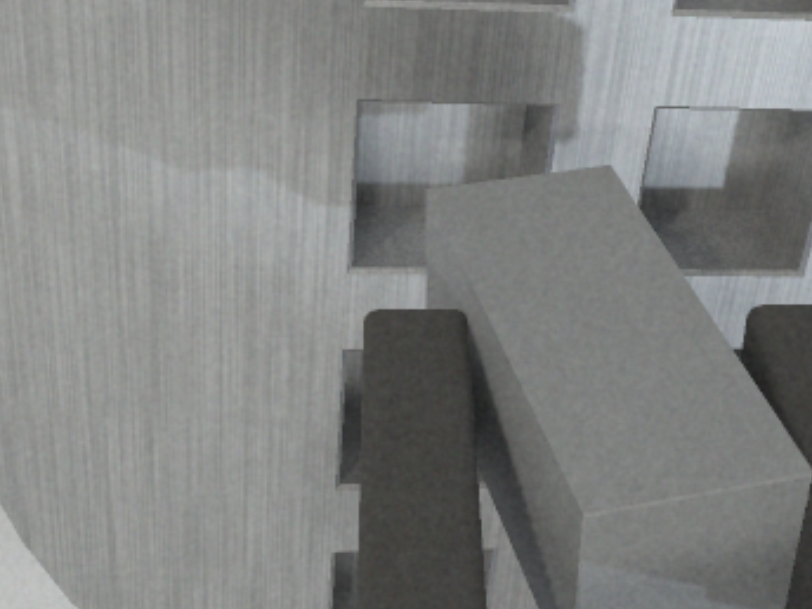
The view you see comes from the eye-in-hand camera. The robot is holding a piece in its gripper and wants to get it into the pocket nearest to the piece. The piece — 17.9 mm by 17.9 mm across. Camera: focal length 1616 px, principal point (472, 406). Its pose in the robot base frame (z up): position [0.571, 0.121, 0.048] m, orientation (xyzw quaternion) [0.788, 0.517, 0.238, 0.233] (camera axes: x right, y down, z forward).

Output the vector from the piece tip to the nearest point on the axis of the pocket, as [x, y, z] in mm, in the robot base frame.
[1.1, -4.9, 0.0]
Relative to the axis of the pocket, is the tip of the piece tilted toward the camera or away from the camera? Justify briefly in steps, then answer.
Tip at (515, 255)
30 mm back along its center line: (620, 452)
If it were straight, that would be at (572, 452)
The difference has a component of 14.5 px away from the camera
At about 9.08 px/mm, that's 14.5 / 9.08 = 1.6 mm
Its rear end leans asin(1.6 / 30) = 3° that way, so its tip points toward the camera
Answer: toward
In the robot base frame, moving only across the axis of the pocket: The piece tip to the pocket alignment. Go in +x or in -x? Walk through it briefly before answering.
Move right ≈ -4.7 mm, along [0.14, 0.99, 0.00]
Move away from the camera ≈ 1.8 mm, along [0.99, -0.14, 0.00]
x: -4.7 × 0.14 + 1.8 × 0.99 = 1.1 mm
Answer: +x
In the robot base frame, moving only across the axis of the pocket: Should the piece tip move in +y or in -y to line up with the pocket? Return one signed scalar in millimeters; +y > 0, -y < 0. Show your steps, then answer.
Move right ≈ -4.7 mm, along [0.14, 0.99, 0.00]
Move away from the camera ≈ 1.8 mm, along [0.99, -0.14, 0.00]
y: -4.7 × 0.99 + 1.8 × -0.14 = -4.9 mm
Answer: -4.9
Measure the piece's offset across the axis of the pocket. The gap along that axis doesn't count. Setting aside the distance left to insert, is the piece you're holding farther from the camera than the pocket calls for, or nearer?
Nearer
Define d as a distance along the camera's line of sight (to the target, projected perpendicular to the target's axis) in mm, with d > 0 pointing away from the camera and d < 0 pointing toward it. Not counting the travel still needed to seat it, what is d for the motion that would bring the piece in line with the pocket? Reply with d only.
1.8
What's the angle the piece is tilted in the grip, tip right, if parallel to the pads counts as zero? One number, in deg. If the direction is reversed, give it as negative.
-13
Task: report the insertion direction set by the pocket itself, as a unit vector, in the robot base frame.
[0.00, 0.00, -1.00]
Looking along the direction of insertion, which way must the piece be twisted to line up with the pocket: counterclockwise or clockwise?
clockwise
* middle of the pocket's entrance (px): (451, 191)
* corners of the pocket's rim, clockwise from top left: (361, 104), (555, 108), (532, 271), (352, 270)
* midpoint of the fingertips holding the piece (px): (603, 366)
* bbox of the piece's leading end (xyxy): [425, 163, 609, 343]
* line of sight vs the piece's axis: 38°
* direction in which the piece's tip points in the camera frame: [-0.27, -0.61, 0.74]
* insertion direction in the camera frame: [-0.13, -0.61, 0.78]
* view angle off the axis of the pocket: 31°
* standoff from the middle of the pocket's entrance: 17.5 mm
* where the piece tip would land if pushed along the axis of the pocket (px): (489, 165)
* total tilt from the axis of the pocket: 8°
